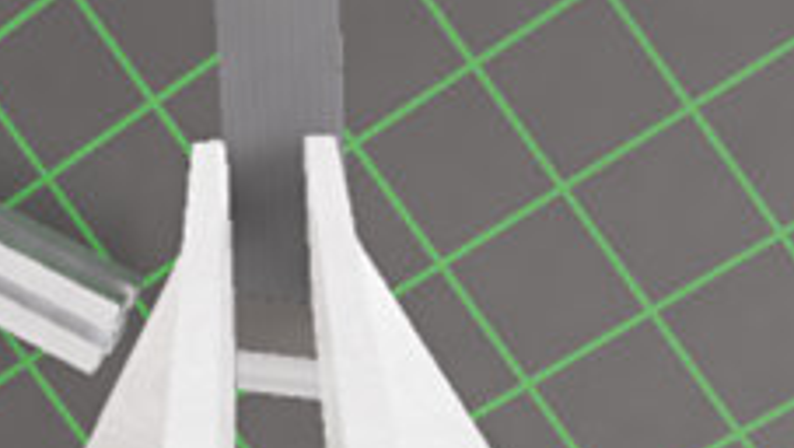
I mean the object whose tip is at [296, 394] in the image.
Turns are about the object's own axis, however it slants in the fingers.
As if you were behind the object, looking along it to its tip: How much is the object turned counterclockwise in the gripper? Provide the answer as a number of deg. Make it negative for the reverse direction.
-22

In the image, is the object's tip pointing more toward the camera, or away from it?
Away

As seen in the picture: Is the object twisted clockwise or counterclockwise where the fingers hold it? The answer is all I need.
Clockwise

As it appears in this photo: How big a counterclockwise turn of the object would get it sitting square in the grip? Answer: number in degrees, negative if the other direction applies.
22
